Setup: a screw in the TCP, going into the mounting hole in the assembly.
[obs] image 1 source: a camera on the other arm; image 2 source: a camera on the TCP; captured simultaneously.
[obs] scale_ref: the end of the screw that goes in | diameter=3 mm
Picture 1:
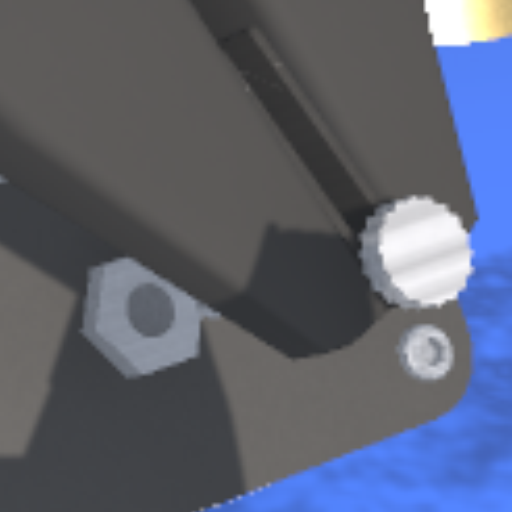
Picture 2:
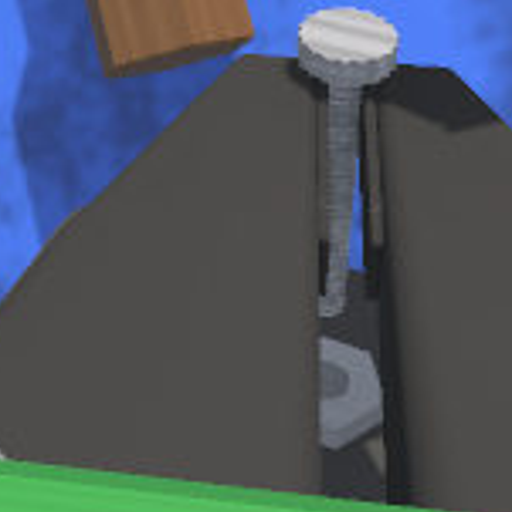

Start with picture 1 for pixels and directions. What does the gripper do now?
It's lined up and straight, so push it straight in.
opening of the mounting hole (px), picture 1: (150, 310)
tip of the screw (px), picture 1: (209, 299)
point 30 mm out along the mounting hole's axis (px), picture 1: (372, 259)
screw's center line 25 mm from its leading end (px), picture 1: (409, 254)
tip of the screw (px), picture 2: (325, 304)
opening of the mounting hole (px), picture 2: (323, 379)
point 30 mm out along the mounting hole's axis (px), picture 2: (349, 92)
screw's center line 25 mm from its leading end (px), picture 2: (346, 53)
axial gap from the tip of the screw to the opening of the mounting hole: 8 mm
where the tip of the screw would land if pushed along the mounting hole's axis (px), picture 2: (319, 375)
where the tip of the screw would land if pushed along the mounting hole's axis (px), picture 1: (156, 311)
